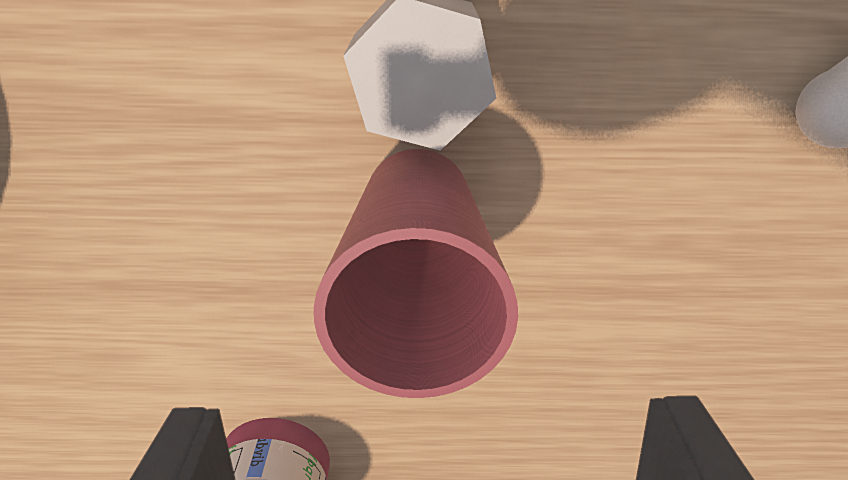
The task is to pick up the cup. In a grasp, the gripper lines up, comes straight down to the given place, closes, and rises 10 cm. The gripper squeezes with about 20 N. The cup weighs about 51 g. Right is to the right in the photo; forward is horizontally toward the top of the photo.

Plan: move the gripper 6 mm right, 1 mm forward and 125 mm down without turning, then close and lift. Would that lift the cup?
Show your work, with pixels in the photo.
Open fingertips: (347, 162) and (544, 157)
Their height above the table: 56 mm
Way in: clear.
The fingers overlap it by 37 mm from their tips.
They only catch its edge, so the first finger pushes it aside.
Answer: No

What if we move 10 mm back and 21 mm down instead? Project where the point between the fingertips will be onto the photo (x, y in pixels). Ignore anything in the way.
(432, 405)
